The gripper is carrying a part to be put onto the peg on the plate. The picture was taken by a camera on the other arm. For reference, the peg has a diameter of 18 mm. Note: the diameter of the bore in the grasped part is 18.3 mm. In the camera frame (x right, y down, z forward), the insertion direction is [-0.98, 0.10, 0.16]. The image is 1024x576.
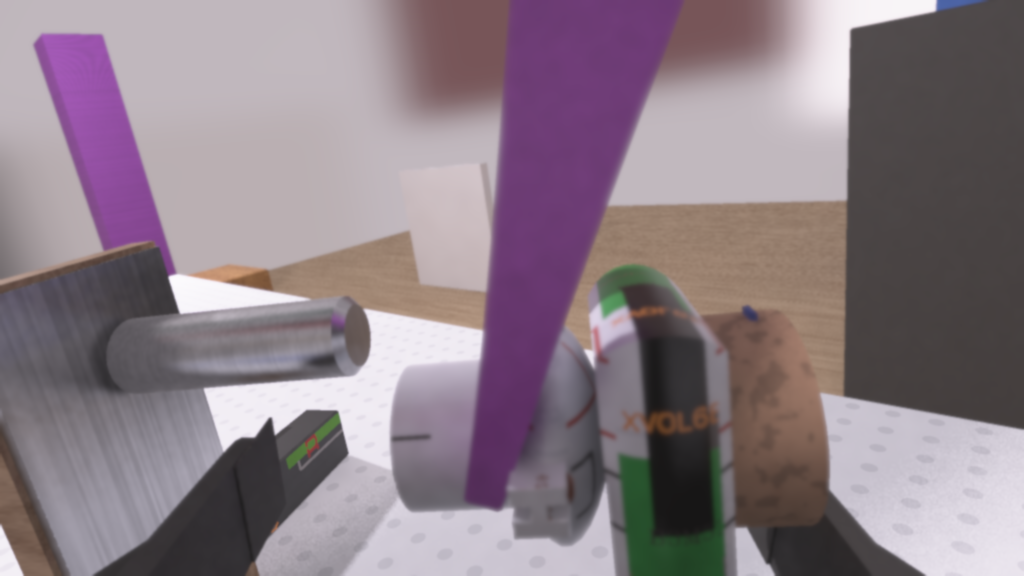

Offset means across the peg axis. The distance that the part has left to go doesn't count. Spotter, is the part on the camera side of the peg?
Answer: Yes

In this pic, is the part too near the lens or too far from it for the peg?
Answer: Too near

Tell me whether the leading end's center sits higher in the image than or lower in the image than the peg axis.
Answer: lower

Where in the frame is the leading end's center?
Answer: [414, 436]

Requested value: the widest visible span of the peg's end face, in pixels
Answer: 63 px

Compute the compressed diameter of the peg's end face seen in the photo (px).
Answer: 27 px

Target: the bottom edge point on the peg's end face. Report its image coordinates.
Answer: [359, 366]

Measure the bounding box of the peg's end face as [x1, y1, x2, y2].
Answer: [344, 304, 371, 366]

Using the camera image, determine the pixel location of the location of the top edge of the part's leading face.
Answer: [410, 364]

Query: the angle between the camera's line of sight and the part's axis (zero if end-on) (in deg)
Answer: 72°

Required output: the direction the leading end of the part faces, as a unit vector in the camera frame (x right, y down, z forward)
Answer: [-0.98, 0.10, 0.14]

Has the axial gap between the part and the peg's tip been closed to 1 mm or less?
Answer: no

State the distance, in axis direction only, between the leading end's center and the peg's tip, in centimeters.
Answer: 1.97 cm

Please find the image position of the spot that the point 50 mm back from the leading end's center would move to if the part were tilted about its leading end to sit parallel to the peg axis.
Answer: [716, 417]

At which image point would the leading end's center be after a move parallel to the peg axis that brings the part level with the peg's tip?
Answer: [308, 442]

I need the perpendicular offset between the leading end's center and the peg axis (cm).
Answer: 3.05 cm

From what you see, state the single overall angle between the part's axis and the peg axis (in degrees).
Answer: 1°
